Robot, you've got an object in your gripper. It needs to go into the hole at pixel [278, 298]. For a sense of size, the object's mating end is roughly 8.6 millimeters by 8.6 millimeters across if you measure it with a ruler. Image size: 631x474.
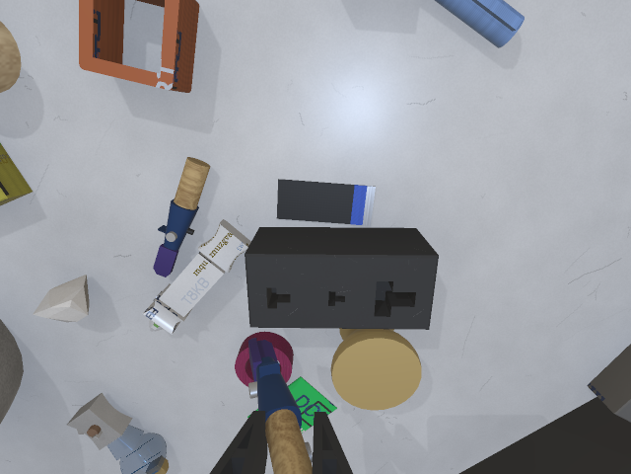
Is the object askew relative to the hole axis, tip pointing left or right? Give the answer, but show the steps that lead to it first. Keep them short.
Tip at (259, 342)
50 mm back along its center line: (289, 457)
If it were straight, that would be at (223, 469)
The difference has a component of 61.1 px right
At about 4.02 px/mm, that's 61.1 / 4.02 = 15.2 mm
Its rear end leans asin(15.2 / 50) = 18° that way, so its tip points left
So: left
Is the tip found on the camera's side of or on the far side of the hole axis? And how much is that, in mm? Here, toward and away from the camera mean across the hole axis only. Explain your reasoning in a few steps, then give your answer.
Tip at (259, 342), hole at (278, 298)
Gap along the axis ≈ 17.5 mm
Pushed straight in, it lands at (266, 317)
Its miss has a component of 21.1 px away from the camera
Scale that way ≈ 2.04 px/mm
Offset = 21.1 / 2.04 = 10.3 mm
So: far side, 10.3 mm
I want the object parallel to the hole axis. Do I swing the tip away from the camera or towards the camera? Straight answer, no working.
towards
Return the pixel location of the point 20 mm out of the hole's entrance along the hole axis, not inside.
(272, 325)
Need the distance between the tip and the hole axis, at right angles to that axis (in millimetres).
10.8 mm
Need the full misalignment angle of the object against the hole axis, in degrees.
19 degrees
